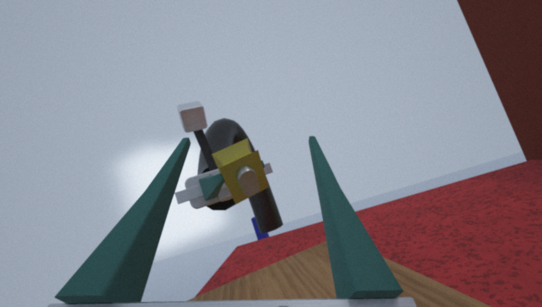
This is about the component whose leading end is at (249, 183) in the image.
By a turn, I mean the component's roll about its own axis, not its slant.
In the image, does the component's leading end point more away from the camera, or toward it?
Toward
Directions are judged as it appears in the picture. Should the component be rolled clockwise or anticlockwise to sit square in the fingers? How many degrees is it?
Clockwise, 11°
